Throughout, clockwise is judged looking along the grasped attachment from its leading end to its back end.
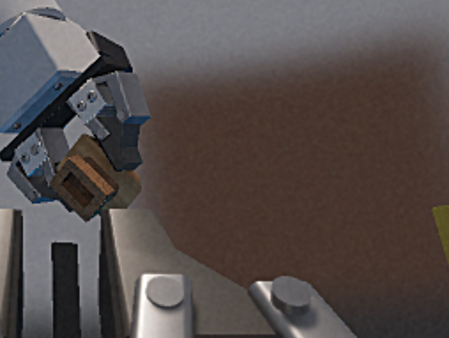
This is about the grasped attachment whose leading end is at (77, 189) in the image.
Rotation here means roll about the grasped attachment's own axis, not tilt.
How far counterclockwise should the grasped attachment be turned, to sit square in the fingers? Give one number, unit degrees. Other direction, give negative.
-9.6

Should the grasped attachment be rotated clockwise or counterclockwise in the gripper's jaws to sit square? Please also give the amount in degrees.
Clockwise, 9.6°
